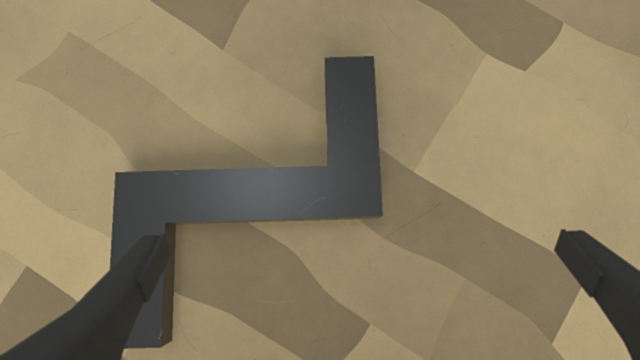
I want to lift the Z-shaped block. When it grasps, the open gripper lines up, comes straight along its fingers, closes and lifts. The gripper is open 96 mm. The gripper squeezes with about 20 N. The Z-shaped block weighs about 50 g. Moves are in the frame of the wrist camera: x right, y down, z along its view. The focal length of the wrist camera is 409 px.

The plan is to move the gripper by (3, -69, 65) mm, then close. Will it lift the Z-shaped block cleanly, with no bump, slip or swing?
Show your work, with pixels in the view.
Open fingertips: (236, 50) and (472, 47)
Their height above the table: 24 mm
Way in: clear.
Between the pads: nothing. They close 16 mm to the side of it.
Answer: No

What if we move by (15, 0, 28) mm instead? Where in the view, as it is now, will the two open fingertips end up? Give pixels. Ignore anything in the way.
(248, 230) and (552, 226)

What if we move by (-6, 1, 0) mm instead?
(145, 246) and (533, 241)

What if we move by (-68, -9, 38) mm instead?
(8, 200) and (290, 196)
